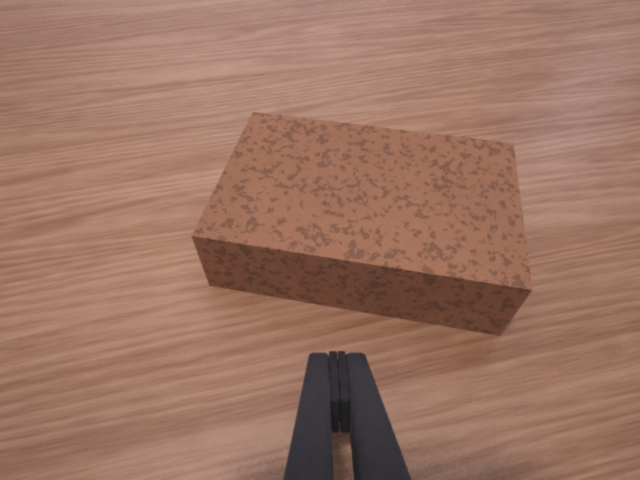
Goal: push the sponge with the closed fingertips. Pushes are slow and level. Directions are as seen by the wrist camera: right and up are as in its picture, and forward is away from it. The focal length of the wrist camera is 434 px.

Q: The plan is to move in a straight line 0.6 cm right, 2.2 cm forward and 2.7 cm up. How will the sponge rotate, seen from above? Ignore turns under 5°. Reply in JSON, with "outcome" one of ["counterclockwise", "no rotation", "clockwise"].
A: {"outcome": "no rotation"}

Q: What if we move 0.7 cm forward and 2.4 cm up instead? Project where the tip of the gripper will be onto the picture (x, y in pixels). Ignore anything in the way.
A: (335, 276)

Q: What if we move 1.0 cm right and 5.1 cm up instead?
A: (371, 183)

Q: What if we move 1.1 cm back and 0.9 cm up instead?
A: (338, 342)
